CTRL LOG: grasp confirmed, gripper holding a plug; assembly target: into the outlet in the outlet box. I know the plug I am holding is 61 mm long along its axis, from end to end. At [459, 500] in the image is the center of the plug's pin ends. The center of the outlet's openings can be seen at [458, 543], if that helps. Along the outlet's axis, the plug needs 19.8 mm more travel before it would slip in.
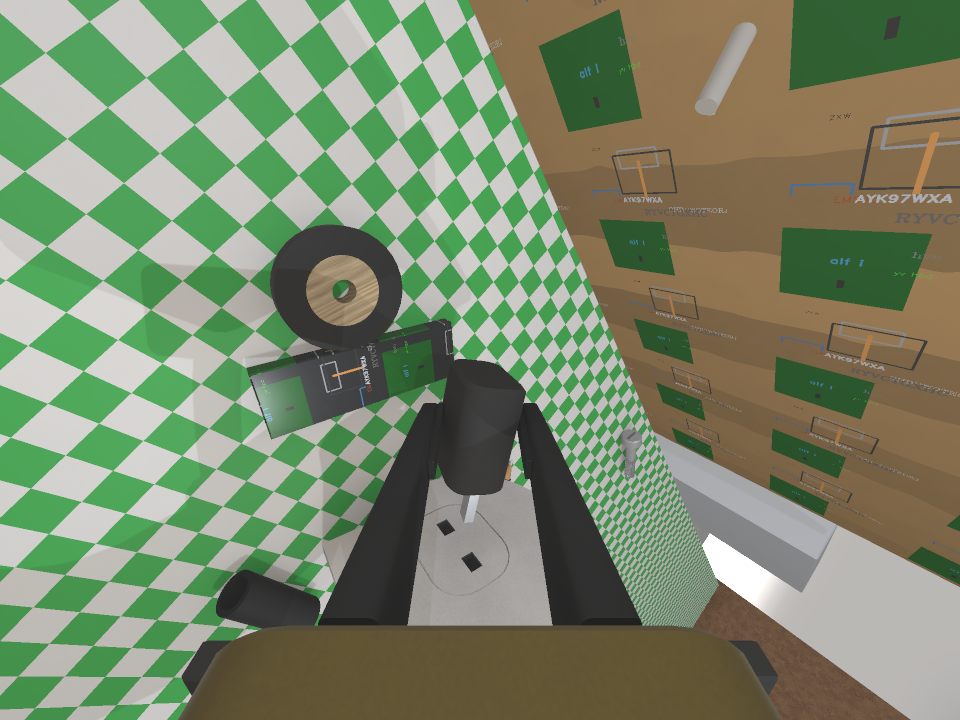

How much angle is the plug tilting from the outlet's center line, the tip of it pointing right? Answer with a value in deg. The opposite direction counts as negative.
-9.4

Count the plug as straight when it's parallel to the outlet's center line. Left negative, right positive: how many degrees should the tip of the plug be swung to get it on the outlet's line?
9.4°

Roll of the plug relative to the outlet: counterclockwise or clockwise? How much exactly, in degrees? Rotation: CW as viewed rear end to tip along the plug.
Clockwise, 17.3°

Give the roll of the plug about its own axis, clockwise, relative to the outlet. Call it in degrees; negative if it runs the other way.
17.3

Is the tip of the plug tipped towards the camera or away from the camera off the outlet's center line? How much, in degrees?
Towards, 6.4°

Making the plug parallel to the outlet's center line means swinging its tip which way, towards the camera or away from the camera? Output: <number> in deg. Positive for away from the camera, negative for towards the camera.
6.4

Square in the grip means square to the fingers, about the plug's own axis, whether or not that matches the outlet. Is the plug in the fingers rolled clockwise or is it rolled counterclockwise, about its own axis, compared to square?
Counterclockwise

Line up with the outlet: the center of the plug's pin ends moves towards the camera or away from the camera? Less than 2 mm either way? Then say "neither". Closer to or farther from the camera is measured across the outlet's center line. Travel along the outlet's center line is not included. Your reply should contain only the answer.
Towards

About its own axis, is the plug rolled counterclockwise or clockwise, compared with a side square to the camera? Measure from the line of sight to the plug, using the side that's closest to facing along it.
Counterclockwise

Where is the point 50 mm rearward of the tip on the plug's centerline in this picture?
[481, 398]

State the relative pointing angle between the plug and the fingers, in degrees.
98.3°

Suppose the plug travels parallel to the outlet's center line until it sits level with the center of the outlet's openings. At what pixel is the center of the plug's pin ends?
[458, 533]

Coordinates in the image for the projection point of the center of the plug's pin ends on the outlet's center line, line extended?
[458, 510]

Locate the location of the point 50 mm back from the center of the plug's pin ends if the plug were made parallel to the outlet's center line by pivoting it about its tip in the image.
[461, 402]

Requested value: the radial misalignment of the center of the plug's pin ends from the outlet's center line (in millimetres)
5 mm
